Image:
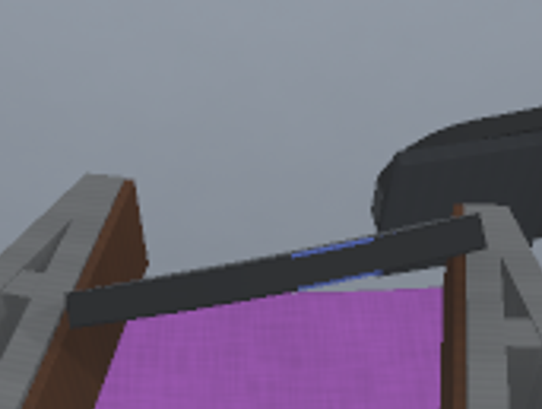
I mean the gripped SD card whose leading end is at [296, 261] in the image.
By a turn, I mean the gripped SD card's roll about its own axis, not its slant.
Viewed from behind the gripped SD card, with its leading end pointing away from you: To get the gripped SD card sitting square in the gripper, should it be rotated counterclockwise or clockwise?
clockwise
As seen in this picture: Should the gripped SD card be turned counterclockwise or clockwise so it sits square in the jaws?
clockwise
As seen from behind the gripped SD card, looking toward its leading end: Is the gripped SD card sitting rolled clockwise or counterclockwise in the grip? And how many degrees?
counterclockwise, 16.3°
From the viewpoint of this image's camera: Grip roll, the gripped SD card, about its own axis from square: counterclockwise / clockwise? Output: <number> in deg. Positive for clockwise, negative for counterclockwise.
-16.3
